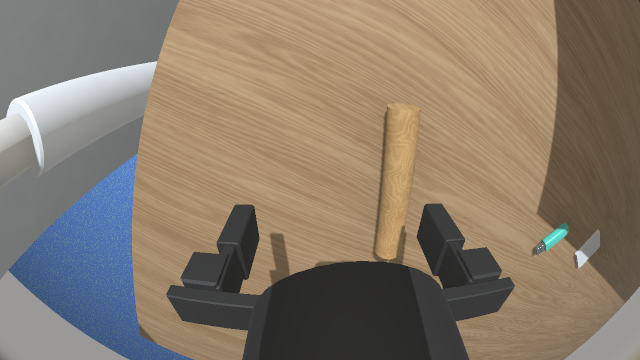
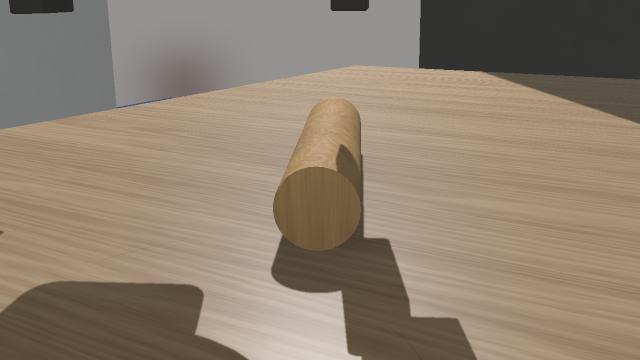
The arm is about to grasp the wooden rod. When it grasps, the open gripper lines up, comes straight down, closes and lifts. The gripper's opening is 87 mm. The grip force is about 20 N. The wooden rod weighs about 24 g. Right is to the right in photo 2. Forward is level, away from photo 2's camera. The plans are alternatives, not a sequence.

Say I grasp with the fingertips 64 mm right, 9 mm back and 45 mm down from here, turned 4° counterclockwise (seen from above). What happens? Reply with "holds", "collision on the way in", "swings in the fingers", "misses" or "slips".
holds

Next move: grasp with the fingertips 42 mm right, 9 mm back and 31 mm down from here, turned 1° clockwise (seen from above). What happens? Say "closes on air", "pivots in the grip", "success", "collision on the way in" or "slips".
closes on air

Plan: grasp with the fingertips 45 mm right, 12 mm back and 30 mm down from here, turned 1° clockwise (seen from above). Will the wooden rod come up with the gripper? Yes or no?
No

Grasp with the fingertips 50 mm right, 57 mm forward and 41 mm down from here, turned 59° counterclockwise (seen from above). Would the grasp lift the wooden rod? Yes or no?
No

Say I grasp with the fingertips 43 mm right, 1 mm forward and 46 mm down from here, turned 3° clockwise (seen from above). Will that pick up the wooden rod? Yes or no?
Yes

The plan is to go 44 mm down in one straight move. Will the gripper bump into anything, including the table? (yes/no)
yes
